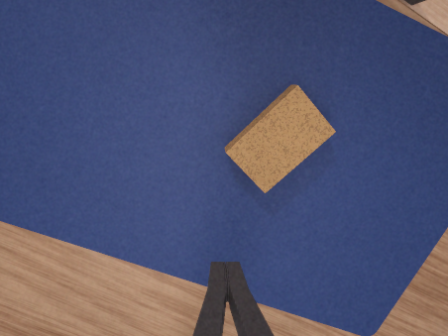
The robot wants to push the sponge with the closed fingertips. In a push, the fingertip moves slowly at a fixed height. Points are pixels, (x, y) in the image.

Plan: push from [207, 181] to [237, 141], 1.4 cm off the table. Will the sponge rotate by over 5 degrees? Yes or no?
Yes
